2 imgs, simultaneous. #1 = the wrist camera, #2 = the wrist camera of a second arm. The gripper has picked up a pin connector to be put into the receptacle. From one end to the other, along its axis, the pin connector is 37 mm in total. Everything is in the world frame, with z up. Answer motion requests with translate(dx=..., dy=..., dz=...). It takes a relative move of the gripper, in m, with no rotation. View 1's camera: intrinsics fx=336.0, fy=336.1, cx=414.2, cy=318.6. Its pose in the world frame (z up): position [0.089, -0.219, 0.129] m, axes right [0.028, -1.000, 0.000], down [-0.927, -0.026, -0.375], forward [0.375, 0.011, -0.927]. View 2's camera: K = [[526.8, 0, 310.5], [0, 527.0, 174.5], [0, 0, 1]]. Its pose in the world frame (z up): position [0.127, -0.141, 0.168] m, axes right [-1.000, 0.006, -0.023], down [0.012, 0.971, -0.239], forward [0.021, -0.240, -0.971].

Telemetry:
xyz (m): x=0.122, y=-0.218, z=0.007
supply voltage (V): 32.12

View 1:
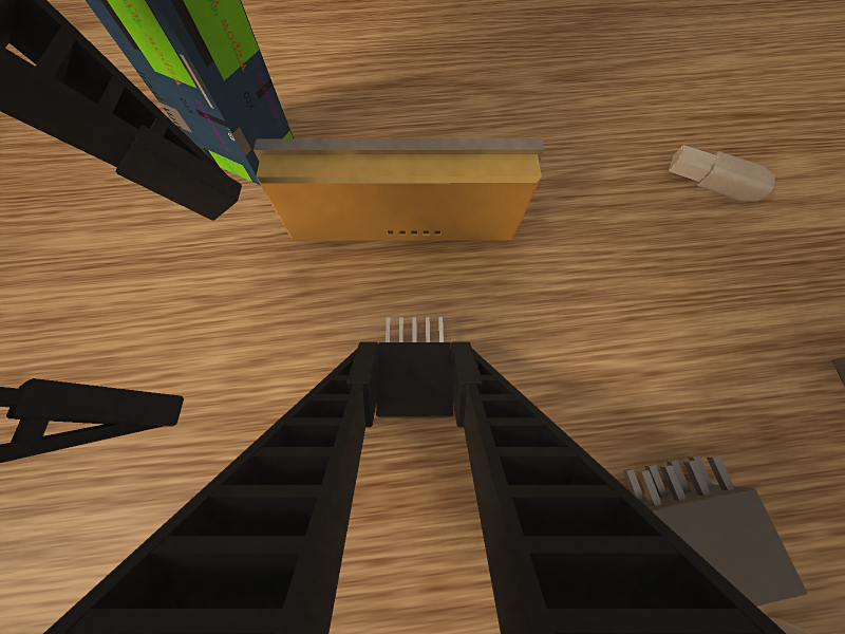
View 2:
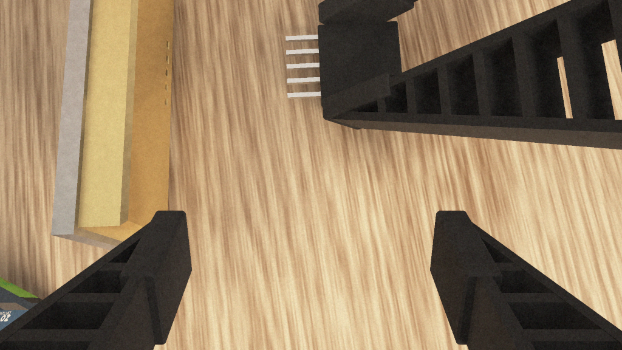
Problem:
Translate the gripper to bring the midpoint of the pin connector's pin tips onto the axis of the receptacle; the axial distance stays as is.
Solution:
translate(dx=0.000, dy=0.000, dz=0.000)

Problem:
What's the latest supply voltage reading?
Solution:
32.12 V
